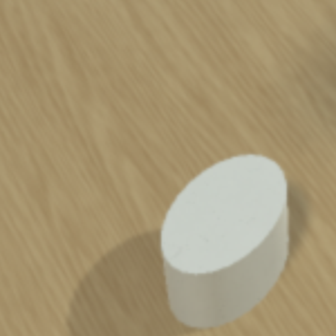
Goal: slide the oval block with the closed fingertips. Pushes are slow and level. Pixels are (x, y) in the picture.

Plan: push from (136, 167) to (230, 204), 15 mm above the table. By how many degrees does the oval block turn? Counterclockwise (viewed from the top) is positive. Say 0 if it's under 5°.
-23
